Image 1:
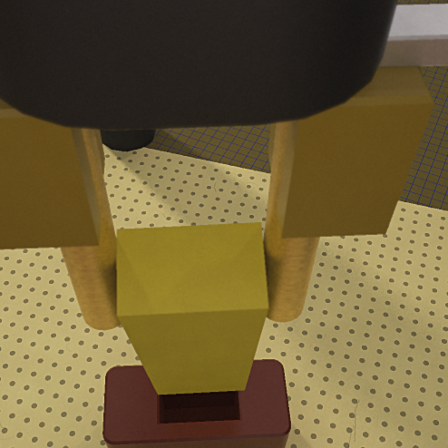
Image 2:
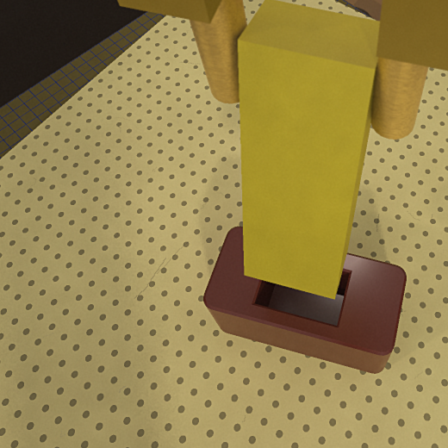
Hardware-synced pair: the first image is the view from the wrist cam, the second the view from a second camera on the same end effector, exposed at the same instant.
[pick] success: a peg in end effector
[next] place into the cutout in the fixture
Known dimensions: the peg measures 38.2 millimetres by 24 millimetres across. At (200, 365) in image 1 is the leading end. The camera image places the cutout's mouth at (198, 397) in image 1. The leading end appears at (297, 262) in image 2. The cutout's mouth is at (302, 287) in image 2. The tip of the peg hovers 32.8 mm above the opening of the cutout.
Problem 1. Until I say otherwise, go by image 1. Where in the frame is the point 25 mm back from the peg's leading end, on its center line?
(198, 352)
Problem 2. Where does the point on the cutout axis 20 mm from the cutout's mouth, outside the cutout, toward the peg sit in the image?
(198, 378)
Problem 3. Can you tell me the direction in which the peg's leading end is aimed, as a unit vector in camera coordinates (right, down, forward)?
[0.00, 0.29, 0.96]
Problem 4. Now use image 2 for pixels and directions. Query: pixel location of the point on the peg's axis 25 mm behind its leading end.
(300, 226)
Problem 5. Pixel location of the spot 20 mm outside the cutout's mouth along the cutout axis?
(301, 273)
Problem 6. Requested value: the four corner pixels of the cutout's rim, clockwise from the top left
(270, 252), (349, 272), (336, 325), (254, 302)
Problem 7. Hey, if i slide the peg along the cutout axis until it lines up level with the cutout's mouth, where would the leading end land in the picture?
(300, 286)
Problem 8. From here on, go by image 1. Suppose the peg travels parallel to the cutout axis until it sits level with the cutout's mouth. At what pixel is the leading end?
(201, 396)
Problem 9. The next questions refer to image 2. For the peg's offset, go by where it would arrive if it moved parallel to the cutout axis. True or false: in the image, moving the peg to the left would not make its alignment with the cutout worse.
False
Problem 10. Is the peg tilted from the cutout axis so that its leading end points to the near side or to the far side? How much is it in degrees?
14° to the near side
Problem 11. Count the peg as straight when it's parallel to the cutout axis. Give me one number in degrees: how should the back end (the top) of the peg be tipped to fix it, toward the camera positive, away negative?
+14°
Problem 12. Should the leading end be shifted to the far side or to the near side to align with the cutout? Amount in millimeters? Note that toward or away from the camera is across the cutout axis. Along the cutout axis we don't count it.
0 mm
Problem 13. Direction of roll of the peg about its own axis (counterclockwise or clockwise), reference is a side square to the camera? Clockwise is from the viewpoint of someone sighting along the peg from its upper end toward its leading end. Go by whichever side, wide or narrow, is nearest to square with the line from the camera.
clockwise
